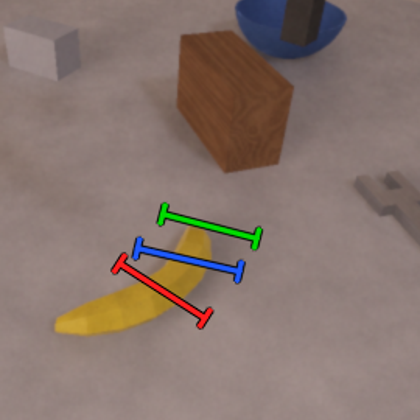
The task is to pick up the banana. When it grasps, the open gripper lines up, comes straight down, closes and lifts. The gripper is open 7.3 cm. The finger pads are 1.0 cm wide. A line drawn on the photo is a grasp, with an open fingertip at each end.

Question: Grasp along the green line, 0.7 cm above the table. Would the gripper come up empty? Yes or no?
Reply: Yes
